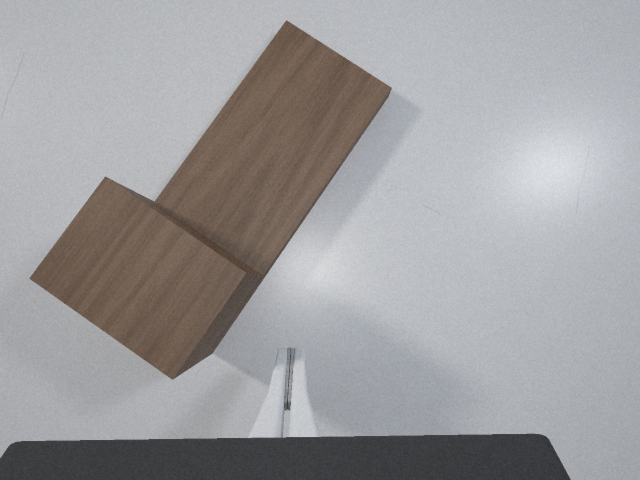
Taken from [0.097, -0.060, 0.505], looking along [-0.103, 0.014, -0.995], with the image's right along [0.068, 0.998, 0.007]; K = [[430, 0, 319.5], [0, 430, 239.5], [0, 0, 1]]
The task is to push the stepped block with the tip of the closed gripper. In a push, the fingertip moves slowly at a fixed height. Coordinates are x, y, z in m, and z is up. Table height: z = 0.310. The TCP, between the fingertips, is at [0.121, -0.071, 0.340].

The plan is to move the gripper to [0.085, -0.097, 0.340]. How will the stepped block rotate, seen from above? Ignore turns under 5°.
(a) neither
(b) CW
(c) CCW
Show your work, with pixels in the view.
The push goes from [291, 351] to [217, 259].
In the view, it goes mostly up.
The center of mass is at [202, 233]. Projected to the push's height, it's at [196, 230].
The push's line passes through the center of mass.
Pushing up, through the center of mass, slides it with almost no turn.
Answer: a
